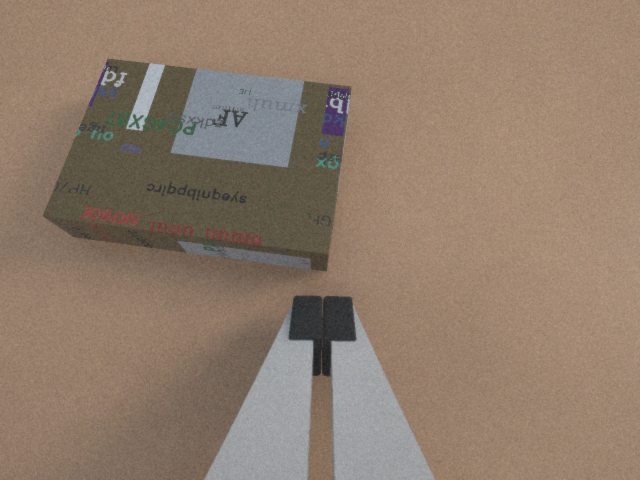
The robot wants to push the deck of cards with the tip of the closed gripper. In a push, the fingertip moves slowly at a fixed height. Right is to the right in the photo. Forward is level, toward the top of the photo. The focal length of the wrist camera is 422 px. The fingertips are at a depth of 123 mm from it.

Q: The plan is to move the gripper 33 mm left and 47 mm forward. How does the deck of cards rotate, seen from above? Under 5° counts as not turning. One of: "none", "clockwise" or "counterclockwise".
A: counterclockwise

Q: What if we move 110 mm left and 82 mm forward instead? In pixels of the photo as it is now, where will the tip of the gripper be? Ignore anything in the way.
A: (15, 87)
